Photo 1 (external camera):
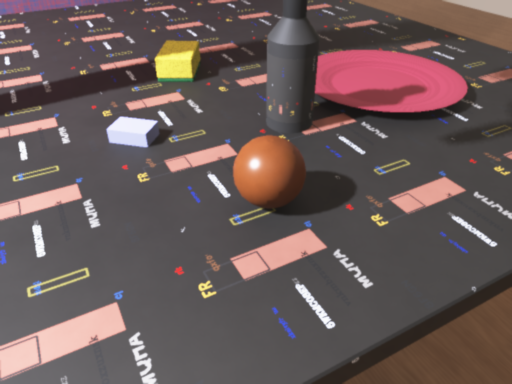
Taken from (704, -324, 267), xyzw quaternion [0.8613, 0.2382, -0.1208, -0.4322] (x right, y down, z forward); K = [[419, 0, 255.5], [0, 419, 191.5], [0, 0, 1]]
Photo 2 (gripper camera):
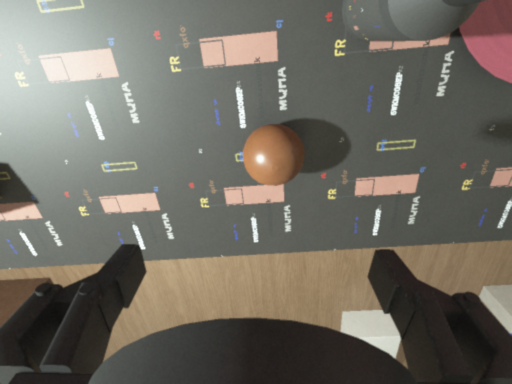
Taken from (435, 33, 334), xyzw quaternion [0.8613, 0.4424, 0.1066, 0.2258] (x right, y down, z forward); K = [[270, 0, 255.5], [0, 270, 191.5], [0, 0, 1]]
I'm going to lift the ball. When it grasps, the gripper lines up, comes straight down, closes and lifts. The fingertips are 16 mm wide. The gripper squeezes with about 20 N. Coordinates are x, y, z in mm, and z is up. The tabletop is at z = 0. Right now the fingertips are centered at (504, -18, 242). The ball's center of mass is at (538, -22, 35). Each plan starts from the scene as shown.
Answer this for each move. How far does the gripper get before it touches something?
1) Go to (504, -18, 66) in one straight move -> All the way
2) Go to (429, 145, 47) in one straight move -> About 156 mm
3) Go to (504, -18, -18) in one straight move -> About 230 mm
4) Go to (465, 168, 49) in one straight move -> About 174 mm
